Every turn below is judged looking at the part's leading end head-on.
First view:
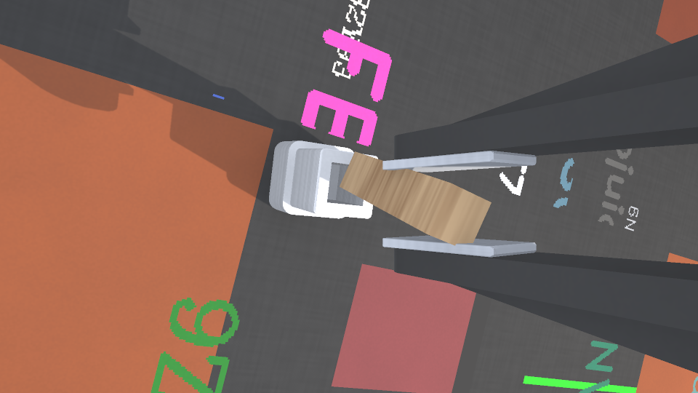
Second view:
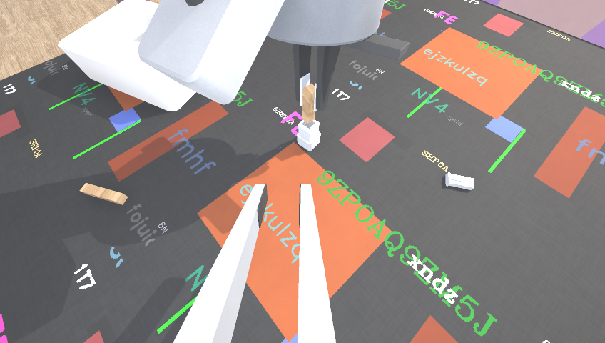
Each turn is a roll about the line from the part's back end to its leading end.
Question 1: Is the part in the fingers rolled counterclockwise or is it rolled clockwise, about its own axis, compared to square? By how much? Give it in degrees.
Counterclockwise, 21°
